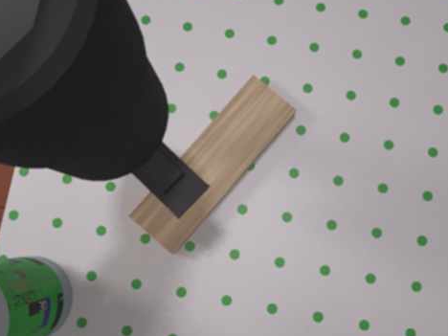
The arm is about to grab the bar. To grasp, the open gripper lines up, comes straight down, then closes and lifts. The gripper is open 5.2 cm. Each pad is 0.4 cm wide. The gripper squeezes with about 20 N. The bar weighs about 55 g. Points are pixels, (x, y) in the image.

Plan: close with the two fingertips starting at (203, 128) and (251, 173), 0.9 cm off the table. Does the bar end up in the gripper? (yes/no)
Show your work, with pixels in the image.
Way in: clear.
The fingers overlap it by 0.5 cm from their tips.
Width at the pads: 4.4 cm
Once gripped, the pads press on it head-on.
Weight: about 55 g
Center of mass: (214, 163), 1.4 cm horizontally from the middle of where it's gripped
The pads can hold that.
Answer: yes
